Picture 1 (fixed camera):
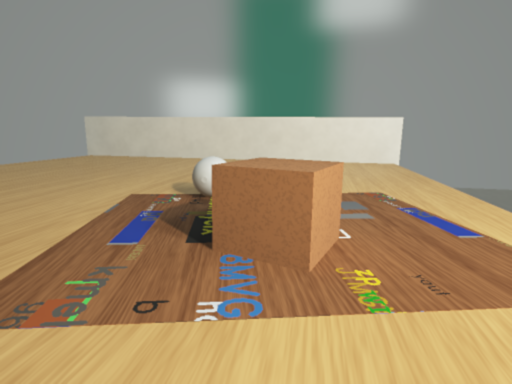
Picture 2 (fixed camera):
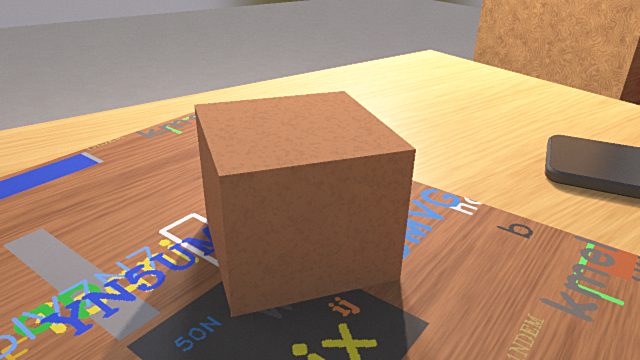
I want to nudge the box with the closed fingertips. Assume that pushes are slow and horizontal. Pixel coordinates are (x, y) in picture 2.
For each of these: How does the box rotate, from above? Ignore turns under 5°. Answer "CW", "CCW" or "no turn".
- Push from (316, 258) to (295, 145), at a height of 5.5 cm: no turn
